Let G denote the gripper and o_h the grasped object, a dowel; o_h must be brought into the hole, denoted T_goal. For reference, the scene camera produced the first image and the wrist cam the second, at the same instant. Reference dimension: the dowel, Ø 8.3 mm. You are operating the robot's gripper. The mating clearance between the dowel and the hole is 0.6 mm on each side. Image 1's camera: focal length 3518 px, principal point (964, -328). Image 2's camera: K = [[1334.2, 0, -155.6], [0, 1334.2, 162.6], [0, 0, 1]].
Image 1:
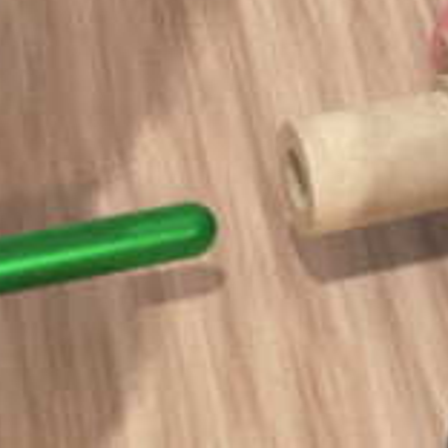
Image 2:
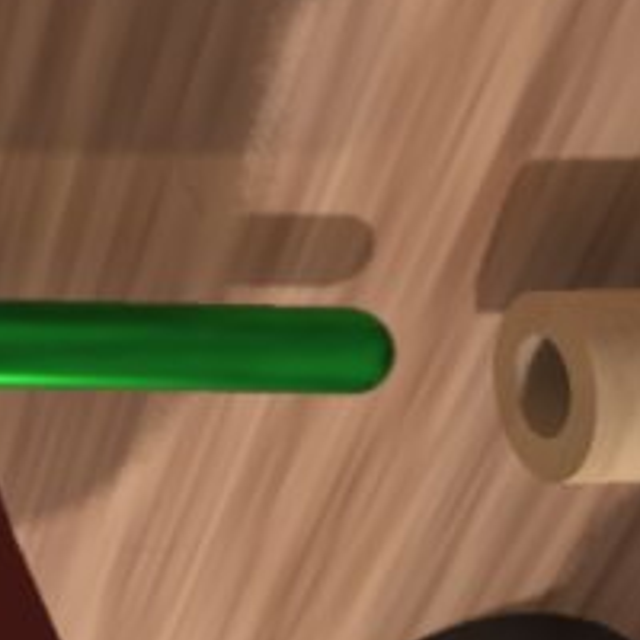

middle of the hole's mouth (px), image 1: (296, 179)
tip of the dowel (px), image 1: (216, 224)
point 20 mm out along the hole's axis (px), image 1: (161, 207)
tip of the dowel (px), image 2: (390, 351)
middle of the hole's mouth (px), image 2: (541, 386)
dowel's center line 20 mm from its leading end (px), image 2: (181, 347)
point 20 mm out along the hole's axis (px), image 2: (324, 390)
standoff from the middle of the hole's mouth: 11.9 mm
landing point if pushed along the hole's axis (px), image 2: (515, 349)
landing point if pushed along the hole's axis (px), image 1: (296, 208)

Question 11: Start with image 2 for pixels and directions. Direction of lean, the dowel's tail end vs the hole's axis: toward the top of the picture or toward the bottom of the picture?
up

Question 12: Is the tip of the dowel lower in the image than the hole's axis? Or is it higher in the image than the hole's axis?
higher

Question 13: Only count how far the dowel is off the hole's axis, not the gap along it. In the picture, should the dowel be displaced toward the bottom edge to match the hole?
Yes

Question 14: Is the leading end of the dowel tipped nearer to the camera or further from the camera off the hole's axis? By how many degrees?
further, 1 degree

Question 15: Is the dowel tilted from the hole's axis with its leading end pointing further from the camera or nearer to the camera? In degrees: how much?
further, 1 degree

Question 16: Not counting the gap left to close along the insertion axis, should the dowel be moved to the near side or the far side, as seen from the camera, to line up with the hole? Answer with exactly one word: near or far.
near

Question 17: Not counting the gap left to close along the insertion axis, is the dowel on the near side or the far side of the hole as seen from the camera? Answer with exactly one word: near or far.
far
